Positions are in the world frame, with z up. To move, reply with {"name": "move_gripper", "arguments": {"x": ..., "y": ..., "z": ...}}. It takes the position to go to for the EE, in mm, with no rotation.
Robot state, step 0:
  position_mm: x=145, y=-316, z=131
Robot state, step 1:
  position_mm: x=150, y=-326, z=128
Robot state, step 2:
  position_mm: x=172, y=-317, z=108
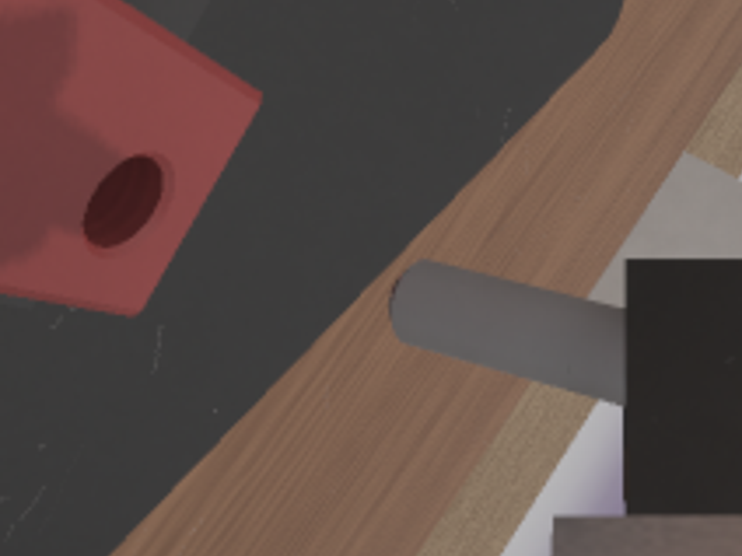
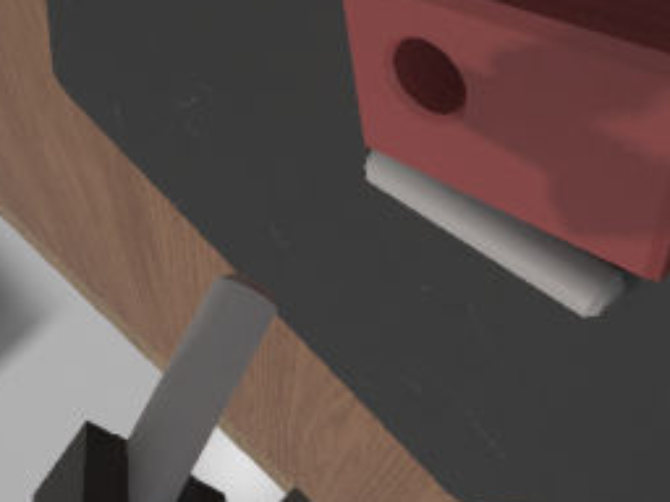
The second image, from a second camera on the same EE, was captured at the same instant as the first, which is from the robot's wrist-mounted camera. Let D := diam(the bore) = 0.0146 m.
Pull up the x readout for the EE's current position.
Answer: 172
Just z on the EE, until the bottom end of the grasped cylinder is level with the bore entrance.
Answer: {"name": "move_gripper", "arguments": {"x": 172, "y": -317, "z": 66}}
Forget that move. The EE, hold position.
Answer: {"name": "move_gripper", "arguments": {"x": 172, "y": -317, "z": 108}}
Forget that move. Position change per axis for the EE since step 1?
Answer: x=22, y=9, z=-20
